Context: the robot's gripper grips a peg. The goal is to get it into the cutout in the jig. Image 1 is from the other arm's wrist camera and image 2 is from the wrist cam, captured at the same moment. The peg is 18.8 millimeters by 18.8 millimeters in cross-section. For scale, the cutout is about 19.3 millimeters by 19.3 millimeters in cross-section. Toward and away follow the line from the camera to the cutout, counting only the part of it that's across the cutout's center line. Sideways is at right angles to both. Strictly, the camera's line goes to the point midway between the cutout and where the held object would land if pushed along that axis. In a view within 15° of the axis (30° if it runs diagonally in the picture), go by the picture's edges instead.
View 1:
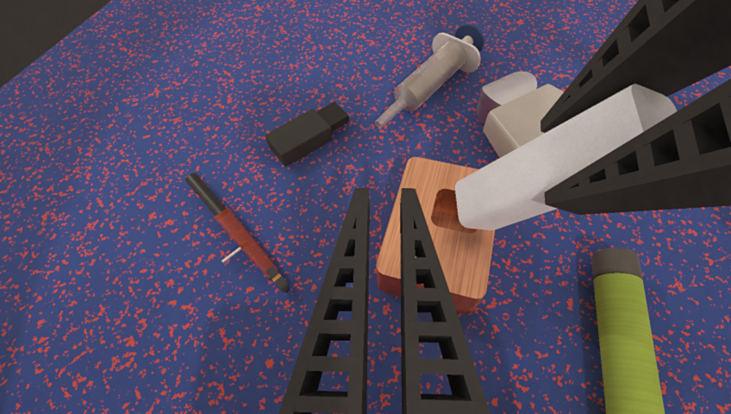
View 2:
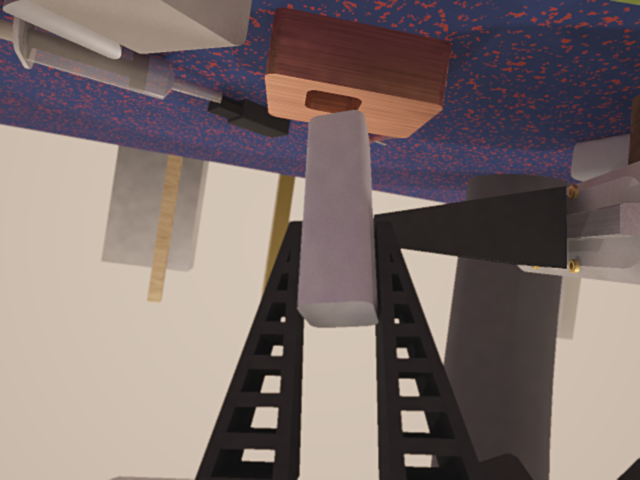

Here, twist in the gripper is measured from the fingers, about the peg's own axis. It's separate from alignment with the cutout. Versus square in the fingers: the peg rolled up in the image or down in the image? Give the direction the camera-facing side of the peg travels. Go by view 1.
down

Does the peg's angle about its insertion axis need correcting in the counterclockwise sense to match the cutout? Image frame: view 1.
No.

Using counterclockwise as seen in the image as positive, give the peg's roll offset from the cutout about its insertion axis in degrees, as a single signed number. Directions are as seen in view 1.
22

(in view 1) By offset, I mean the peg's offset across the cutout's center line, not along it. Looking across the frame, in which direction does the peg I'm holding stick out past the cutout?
To the right.

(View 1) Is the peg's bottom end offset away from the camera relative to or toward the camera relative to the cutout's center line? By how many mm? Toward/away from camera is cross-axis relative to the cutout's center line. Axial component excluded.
toward, 3 mm

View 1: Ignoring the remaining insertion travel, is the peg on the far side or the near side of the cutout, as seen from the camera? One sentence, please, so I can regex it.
It is on the near side.

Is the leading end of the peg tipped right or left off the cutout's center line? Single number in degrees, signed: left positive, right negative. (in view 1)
31

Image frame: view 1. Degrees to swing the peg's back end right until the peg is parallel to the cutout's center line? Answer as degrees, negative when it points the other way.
-31

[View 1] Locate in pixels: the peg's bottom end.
[476, 205]

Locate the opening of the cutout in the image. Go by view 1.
[456, 210]

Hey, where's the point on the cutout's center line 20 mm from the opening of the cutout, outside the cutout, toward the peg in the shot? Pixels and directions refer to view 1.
[465, 182]

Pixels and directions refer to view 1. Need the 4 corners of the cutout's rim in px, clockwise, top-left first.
[438, 186], [483, 196], [476, 235], [429, 224]

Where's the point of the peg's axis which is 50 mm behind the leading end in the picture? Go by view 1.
[603, 149]

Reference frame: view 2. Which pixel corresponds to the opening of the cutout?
[332, 103]

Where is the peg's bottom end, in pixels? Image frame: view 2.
[339, 134]

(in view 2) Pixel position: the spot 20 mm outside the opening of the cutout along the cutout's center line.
[324, 159]

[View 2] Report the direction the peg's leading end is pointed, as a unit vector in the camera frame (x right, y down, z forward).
[0.03, -0.86, 0.51]

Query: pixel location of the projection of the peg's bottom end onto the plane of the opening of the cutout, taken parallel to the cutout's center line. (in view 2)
[345, 99]

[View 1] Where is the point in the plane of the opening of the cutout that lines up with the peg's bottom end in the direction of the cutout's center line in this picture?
[470, 220]
